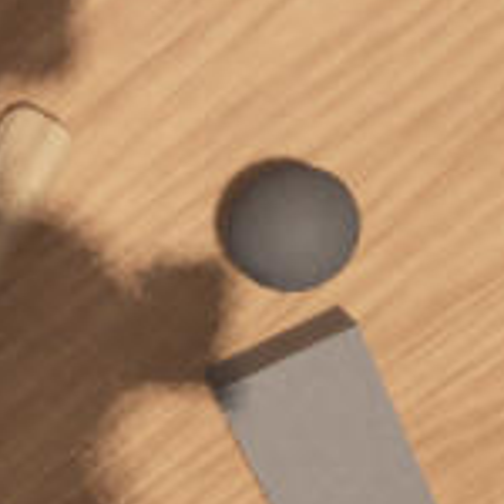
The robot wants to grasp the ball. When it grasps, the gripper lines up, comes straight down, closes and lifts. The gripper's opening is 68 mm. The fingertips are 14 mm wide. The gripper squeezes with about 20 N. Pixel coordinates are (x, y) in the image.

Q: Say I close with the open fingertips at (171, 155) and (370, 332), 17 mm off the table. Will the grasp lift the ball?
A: Yes
